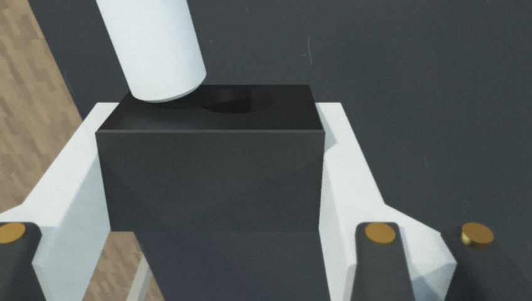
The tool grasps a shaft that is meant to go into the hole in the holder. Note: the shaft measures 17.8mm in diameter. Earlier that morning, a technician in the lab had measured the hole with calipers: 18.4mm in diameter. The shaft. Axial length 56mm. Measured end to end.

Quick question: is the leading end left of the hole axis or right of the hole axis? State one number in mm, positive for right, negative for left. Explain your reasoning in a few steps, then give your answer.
Leading end at [170, 86], hole at [235, 100]
Gap along the axis ≈ 3.8 mm
Pushed straight in, it lands at [171, 101]
Its miss has a component of 63.5 px left
Scale that way ≈ 4.19 px/mm
Offset = 63.5 / 4.19 = 15.2 mm
=> -15.2

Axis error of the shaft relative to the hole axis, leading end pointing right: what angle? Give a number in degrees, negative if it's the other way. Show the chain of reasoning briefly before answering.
Leading end at [170, 86]
10 mm back along its center line: [157, 46]
If it were straight, that would be at [167, 43]
The difference has a component of 9.2 px left
At about 4.52 px/mm, that's 9.2 / 4.52 = 2.0 mm
Its tail end leans asin(2.0 / 10) = 12° that way, so its leading end points right
=> 12

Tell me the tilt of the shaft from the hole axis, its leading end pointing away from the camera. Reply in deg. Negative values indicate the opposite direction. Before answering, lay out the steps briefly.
Leading end at [170, 86]
10 mm back along its center line: [157, 46]
If it were straight, that would be at [167, 43]
The difference has a component of 1.2 px towards the camera
At about 1.01 px/mm, that's 1.2 / 1.01 = 1.2 mm
Its tail end leans asin(1.2 / 10) = 7° that way, so its leading end points away from the camera
=> 7
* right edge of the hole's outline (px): [273, 98]
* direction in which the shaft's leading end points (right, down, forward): [0.19, 0.82, 0.54]
